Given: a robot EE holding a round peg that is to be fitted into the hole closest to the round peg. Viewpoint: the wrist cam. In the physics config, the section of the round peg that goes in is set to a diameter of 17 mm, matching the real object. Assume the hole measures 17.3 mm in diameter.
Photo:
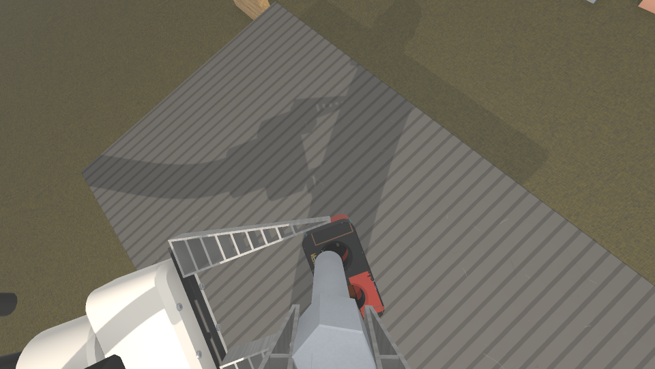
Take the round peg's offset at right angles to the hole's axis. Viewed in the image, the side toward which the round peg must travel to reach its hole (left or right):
Right
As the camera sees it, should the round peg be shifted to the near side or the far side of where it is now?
the near side
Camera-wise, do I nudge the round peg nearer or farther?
nearer
